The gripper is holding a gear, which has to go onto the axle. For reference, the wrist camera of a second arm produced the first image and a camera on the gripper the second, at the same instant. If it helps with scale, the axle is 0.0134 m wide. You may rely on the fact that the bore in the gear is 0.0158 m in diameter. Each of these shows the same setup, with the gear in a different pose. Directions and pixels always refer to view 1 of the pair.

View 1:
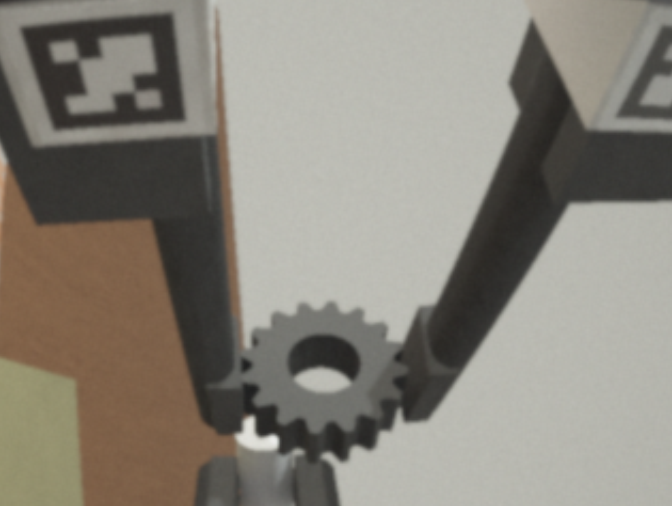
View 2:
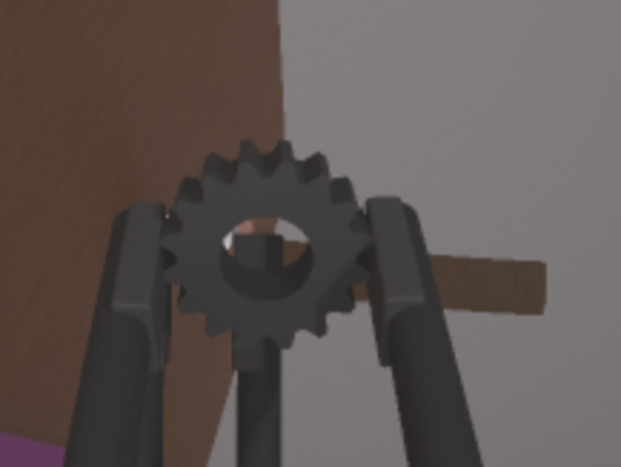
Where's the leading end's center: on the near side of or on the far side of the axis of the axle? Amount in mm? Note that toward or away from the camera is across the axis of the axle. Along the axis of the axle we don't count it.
Far side, 1.2 mm
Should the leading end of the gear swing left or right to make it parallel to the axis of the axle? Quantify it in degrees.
Right, 1°
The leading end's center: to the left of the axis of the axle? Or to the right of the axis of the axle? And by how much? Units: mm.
Right, 13.0 mm
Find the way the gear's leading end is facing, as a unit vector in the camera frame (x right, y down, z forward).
[0.02, 0.72, 0.69]

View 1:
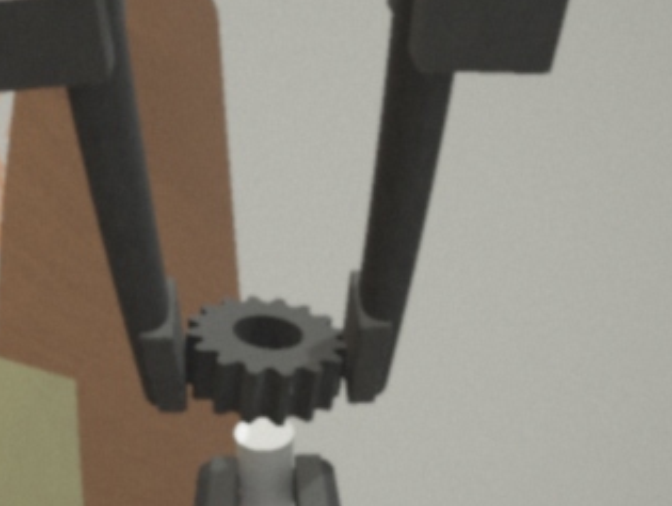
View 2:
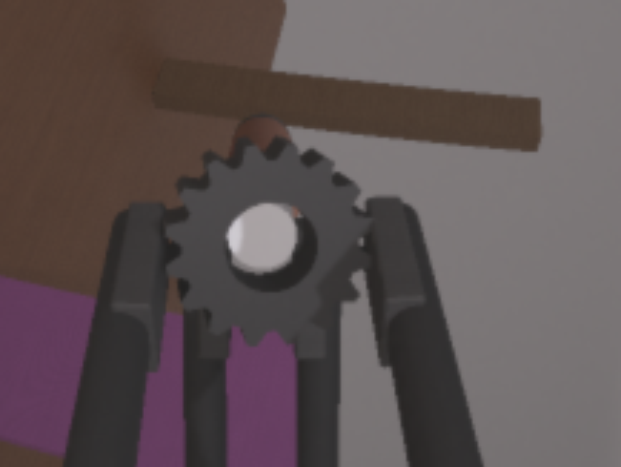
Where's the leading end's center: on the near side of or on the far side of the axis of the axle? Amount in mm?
Far side, 3.6 mm
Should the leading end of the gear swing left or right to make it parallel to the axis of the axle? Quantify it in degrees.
Right, 8°
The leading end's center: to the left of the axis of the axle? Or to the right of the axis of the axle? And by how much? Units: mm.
Left, 0.2 mm
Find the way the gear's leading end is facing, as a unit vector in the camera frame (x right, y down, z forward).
[-0.11, 0.92, 0.38]

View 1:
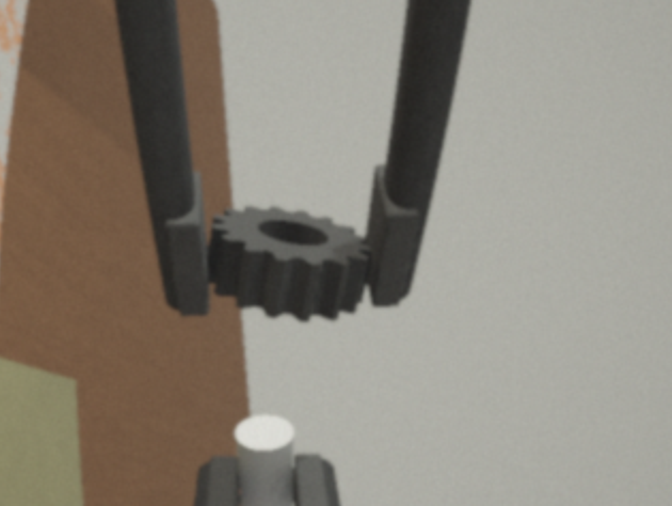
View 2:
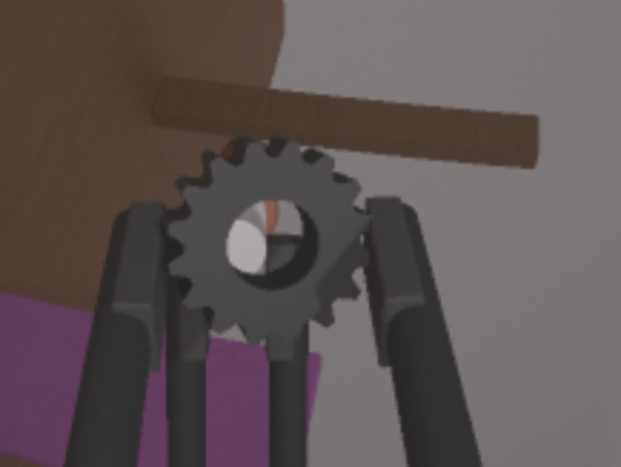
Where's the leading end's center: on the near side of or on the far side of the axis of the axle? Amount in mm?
Far side, 10.8 mm
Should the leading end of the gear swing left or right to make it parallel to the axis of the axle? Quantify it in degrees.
Right, 11°
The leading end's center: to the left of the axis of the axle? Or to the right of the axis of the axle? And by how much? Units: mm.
Right, 5.2 mm
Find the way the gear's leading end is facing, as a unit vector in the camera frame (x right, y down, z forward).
[-0.15, 0.92, 0.37]

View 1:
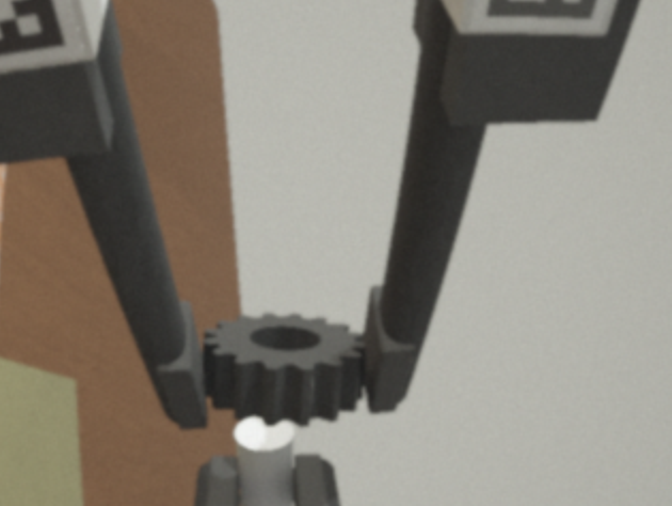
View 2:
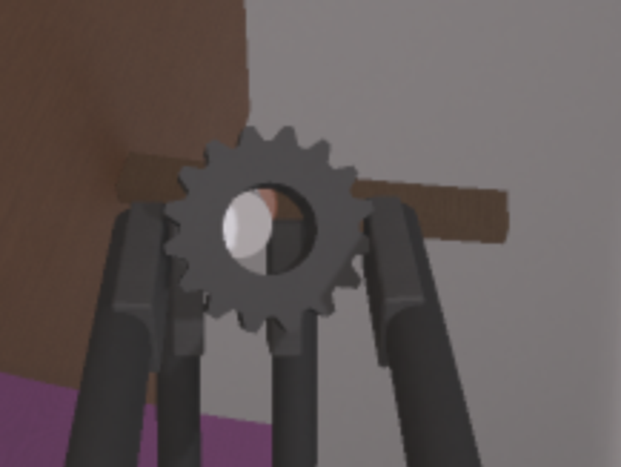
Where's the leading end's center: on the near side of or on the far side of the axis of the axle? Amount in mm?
Near side, 0.1 mm
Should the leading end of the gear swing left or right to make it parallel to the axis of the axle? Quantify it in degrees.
Right, 4°
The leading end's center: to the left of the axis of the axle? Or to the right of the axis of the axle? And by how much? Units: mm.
Right, 4.4 mm
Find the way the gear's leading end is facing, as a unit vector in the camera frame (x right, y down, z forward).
[-0.03, 0.97, 0.24]
